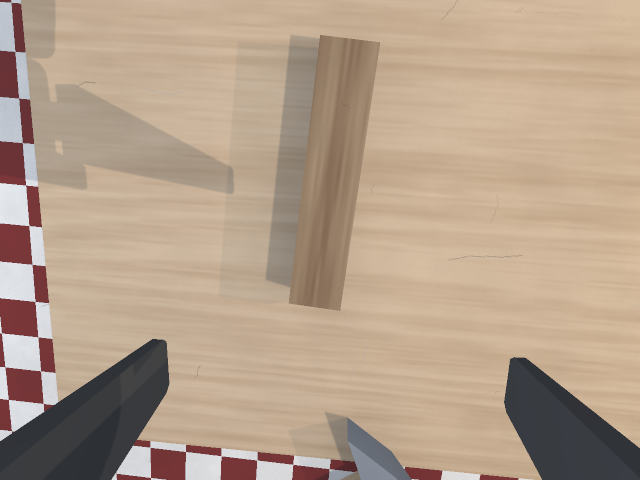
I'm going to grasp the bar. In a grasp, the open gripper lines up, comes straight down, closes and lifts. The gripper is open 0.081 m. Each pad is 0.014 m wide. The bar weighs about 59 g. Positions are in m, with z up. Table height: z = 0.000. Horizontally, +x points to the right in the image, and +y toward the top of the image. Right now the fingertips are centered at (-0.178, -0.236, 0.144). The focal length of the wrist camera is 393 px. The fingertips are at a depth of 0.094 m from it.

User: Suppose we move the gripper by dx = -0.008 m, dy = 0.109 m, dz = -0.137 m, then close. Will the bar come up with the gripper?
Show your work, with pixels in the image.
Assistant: Open fingertips: (250, 38) and (406, 39)
Their height above the table: 0.007 m
Way in: clear.
The fingers overlap it by 0.017 m from their tips.
Width at the pads: 0.028 m
Once gripped, the pads press on it head-on.
Weight: about 59 g
Center of mass: (331, 181), 0.069 m horizontally from the middle of where it's gripped
The pads can hold that.
Answer: Yes
